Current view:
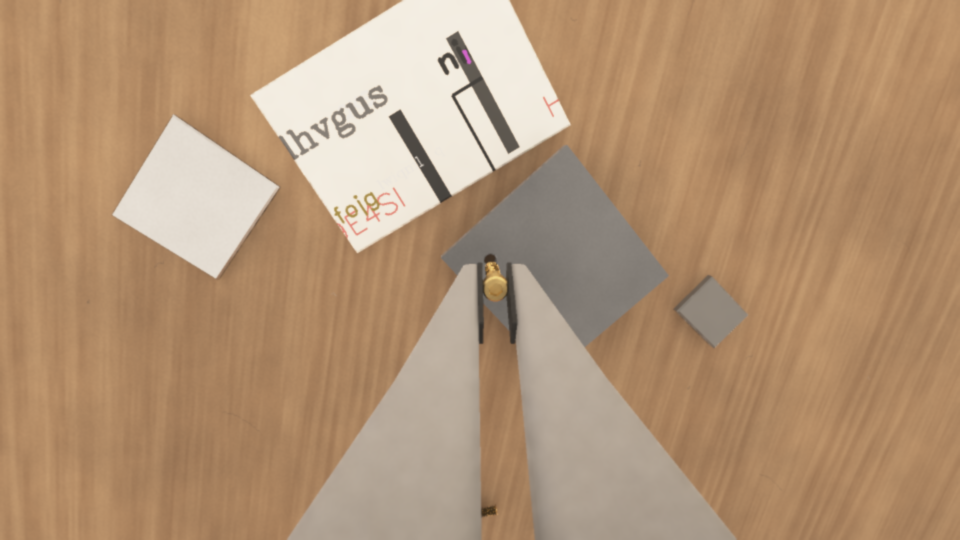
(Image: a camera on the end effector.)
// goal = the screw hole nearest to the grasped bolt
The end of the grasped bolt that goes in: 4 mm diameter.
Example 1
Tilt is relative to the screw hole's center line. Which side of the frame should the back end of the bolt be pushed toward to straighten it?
Right
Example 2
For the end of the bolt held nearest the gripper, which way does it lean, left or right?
left
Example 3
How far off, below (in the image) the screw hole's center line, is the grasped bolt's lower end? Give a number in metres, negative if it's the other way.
-0.0018
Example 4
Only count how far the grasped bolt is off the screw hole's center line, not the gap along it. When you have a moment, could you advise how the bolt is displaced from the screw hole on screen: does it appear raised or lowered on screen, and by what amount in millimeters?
Raised, 1.8 mm
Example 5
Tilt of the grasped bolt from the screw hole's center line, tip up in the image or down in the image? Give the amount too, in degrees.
2° up
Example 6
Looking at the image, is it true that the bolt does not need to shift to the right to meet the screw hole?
No
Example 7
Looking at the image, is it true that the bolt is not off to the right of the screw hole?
Yes
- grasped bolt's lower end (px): [491, 268]
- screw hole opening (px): [490, 260]
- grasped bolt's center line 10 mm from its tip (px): [493, 278]
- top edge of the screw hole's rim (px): [490, 254]
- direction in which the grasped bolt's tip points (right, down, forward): [-0.02, -0.26, 0.97]
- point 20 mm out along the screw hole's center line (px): [498, 274]
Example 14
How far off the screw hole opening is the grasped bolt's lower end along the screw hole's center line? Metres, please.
Unclear when looking along the axis: about 0.0150 to 0.0290 m. A look from the side would settle it.
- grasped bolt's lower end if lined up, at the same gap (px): [499, 274]
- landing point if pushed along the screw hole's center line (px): [484, 255]
